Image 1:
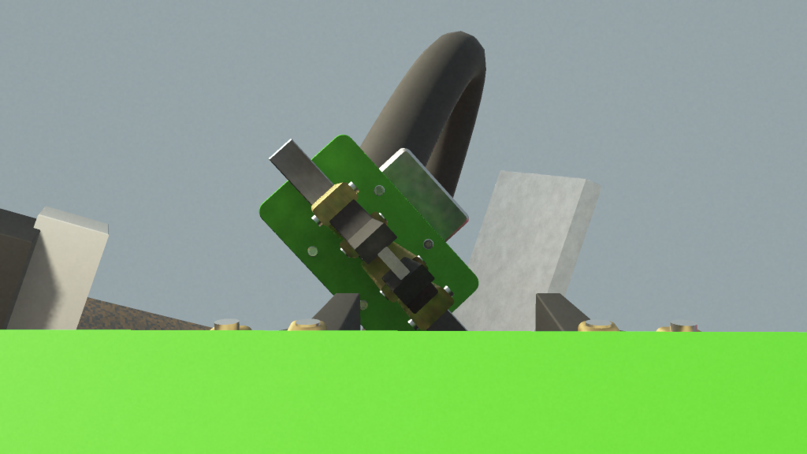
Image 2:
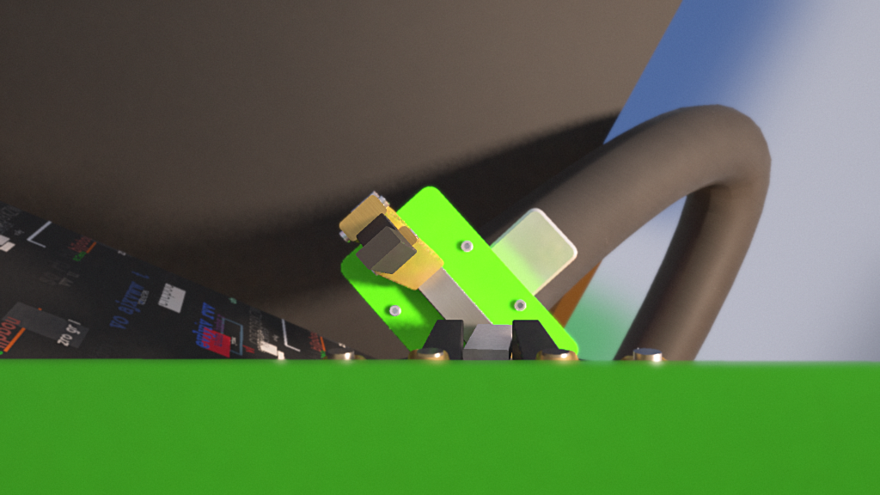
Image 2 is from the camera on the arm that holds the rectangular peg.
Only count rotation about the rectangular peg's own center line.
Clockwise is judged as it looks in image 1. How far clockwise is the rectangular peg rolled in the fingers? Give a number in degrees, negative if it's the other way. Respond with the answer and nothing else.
-0.1
